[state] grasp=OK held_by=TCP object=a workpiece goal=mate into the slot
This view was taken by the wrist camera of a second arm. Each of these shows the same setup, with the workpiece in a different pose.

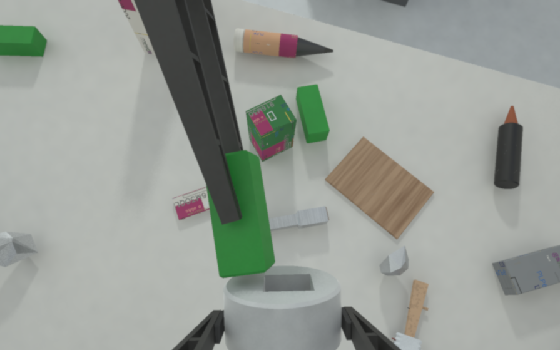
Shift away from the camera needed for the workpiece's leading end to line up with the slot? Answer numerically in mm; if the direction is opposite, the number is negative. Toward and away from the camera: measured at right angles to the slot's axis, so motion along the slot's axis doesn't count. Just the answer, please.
-1.9
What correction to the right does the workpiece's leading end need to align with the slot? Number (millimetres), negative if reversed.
14.4
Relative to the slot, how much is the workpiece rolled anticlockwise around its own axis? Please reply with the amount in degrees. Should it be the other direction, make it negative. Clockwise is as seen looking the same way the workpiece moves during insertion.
-10
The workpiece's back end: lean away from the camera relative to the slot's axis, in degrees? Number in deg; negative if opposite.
9
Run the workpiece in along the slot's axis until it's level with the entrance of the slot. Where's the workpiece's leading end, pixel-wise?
(249, 282)
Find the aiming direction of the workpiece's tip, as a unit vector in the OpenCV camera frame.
[0.16, 0.99, -0.06]

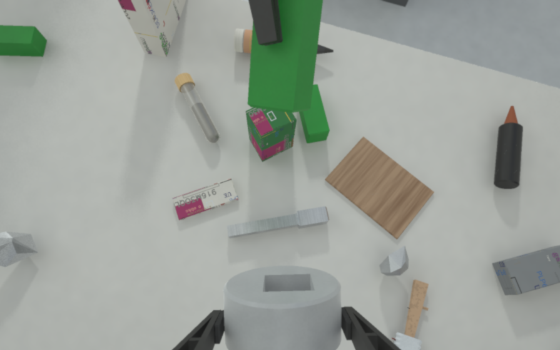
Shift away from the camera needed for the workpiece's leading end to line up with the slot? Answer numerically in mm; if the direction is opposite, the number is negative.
-0.9
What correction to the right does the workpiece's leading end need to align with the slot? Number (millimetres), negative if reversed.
1.7
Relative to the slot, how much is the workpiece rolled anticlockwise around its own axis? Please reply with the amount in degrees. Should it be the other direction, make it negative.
-24
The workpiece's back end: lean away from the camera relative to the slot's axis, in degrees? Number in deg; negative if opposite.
-13
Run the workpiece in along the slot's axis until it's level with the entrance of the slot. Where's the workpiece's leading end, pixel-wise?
(283, 281)
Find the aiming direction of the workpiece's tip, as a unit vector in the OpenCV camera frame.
[-0.10, 0.95, 0.29]

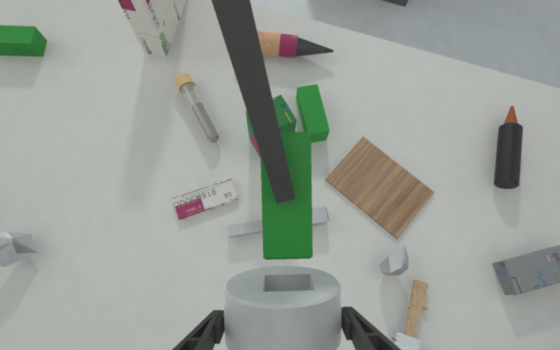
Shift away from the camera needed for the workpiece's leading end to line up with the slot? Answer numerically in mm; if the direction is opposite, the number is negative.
0.0
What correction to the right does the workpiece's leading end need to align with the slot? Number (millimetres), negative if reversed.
0.0
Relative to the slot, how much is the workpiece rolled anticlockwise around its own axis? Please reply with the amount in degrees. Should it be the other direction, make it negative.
0
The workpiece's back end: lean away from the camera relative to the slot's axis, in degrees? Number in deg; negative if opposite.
0
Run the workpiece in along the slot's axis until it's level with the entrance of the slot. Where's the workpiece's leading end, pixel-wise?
(288, 282)
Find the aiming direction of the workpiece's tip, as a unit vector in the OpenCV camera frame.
[0.02, 1.00, 0.08]

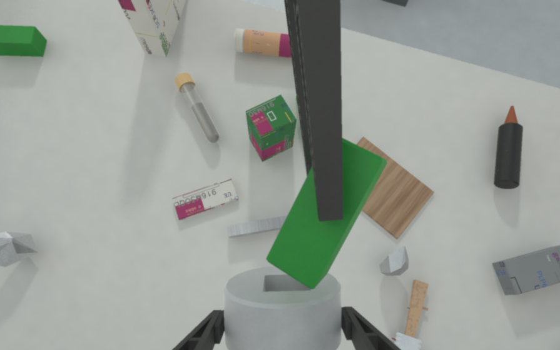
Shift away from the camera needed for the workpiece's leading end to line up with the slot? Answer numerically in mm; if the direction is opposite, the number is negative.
16.7
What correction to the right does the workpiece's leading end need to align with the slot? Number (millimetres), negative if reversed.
-3.0
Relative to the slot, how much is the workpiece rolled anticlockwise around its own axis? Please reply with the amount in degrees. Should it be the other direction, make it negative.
-21
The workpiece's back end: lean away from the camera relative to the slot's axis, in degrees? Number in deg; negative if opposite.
-7
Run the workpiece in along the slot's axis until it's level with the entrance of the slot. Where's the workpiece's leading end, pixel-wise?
(297, 299)
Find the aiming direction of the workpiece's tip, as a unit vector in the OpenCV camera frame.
[-0.43, 0.88, 0.19]

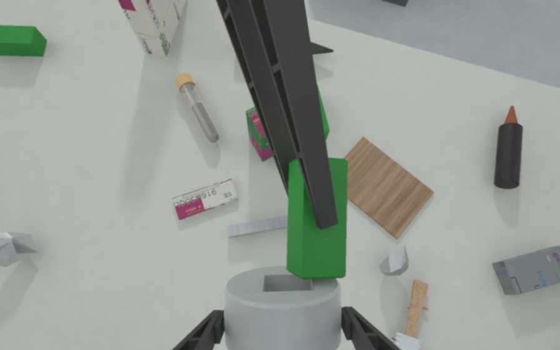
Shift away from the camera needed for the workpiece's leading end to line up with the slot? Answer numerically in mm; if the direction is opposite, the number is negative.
-3.3
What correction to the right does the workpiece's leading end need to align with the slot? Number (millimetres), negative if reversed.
-10.1
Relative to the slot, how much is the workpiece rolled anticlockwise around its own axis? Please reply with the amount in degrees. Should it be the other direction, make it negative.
17
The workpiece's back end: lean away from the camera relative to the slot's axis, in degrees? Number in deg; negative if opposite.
8
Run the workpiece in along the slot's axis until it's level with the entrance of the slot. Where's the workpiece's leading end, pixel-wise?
(314, 279)
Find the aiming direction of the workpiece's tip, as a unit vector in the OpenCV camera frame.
[-0.03, 1.00, -0.05]
